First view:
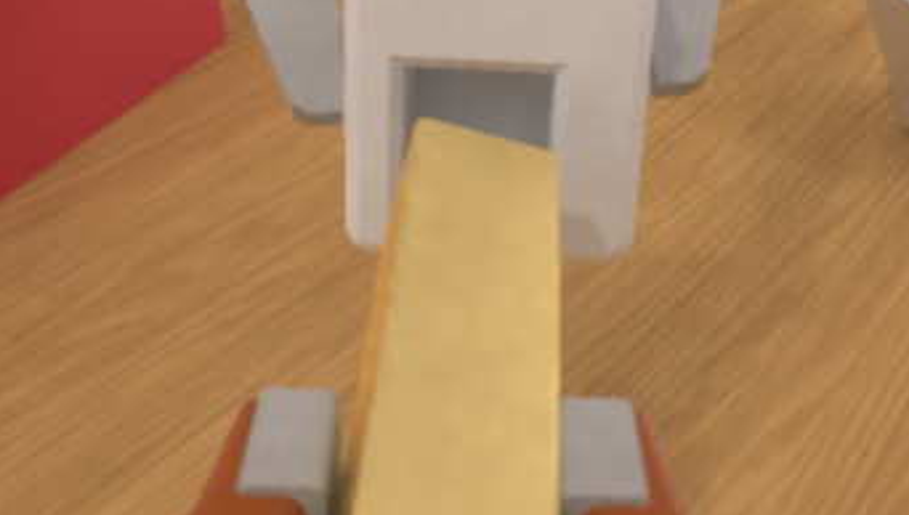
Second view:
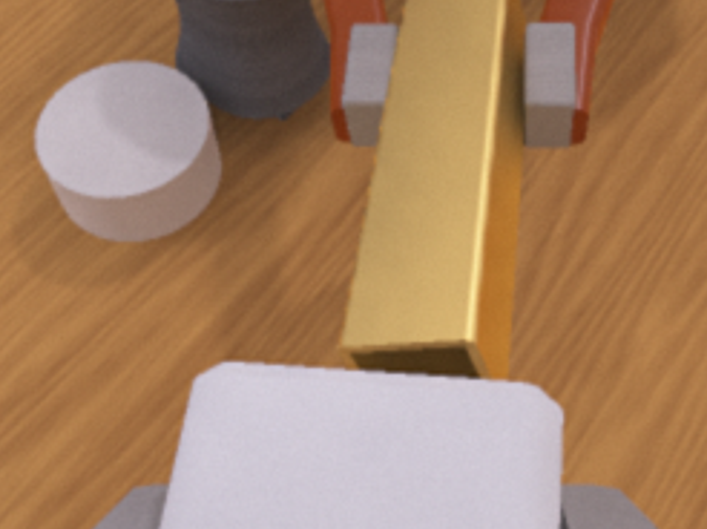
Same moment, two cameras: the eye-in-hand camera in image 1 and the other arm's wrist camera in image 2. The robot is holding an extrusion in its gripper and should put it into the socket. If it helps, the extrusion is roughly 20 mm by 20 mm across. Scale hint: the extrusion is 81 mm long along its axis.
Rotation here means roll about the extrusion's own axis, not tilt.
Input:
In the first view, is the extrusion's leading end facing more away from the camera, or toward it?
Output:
away

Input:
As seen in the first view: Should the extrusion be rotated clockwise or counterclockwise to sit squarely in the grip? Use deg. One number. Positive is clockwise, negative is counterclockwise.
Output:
-13

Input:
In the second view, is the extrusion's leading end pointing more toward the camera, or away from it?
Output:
toward
